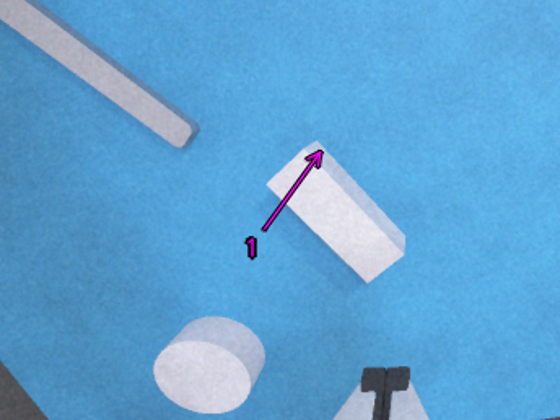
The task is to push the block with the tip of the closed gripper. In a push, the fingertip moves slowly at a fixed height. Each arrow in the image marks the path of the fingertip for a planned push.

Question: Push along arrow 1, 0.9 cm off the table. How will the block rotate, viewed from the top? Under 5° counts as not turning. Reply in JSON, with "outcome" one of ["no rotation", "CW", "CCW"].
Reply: {"outcome": "CW"}
